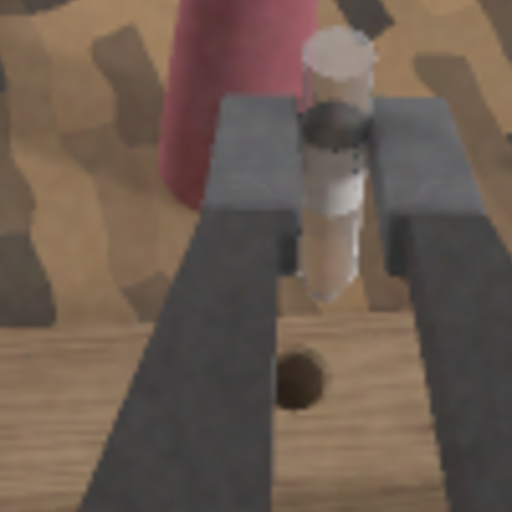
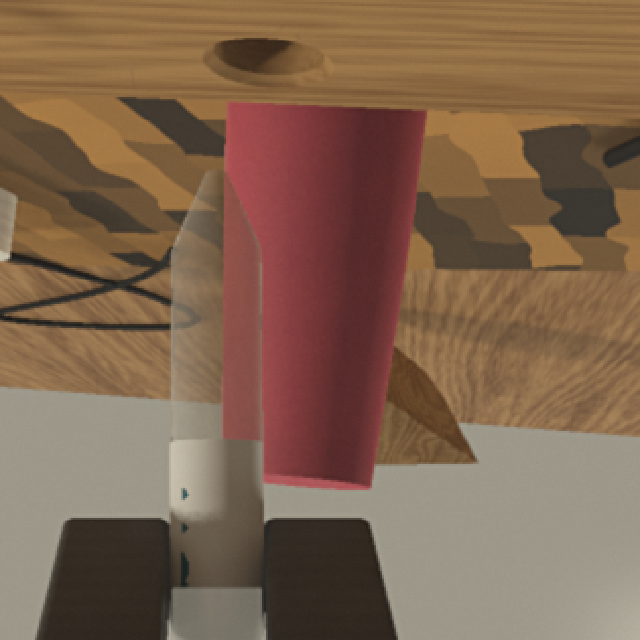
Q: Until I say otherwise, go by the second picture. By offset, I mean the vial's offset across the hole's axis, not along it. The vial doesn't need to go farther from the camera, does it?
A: No, it doesn't.
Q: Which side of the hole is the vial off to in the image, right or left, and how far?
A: Left, 4.1 mm
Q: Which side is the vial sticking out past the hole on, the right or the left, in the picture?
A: left
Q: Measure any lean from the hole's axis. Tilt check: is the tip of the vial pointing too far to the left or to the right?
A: left
